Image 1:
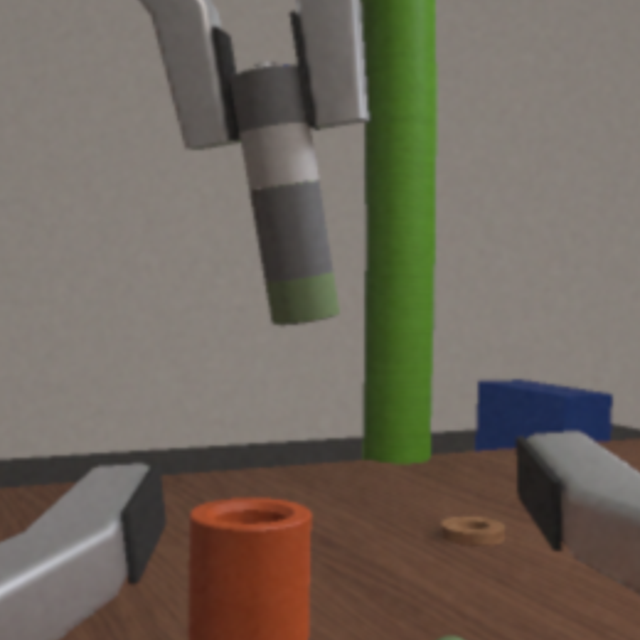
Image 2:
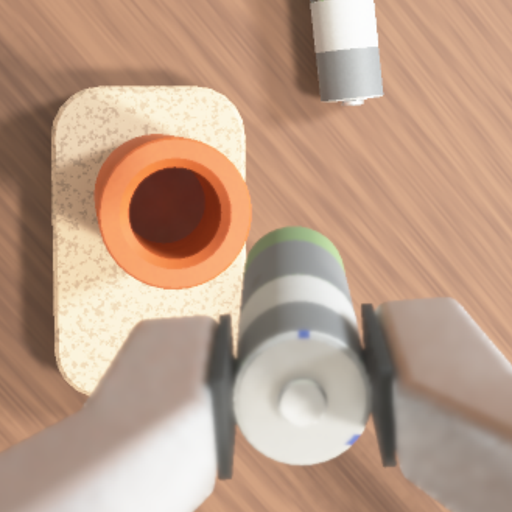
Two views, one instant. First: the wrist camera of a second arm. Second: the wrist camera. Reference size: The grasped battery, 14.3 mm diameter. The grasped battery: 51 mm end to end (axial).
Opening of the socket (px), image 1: (250, 512)
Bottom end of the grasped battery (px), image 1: (306, 319)
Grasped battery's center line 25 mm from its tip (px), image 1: (286, 198)
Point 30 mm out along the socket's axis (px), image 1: (253, 376)
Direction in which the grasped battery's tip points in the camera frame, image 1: [0.15, 0.97, 0.17]
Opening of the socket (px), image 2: (175, 213)
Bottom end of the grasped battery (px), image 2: (293, 274)
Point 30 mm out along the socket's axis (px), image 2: (191, 229)
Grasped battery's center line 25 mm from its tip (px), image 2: (297, 326)
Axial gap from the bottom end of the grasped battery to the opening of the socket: 43 mm
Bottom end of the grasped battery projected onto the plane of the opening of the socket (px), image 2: (251, 244)
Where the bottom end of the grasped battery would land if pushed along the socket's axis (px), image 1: (301, 523)

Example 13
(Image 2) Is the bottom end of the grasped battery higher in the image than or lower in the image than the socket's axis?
Lower

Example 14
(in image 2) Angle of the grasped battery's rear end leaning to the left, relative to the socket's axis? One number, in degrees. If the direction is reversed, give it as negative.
9

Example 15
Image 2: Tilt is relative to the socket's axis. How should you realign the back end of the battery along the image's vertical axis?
Tilt it up

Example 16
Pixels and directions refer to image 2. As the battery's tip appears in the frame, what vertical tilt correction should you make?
Tip tilted down

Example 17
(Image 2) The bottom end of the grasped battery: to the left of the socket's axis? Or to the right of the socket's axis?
Right

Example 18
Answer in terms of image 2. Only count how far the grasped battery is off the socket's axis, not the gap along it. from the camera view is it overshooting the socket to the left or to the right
to the right
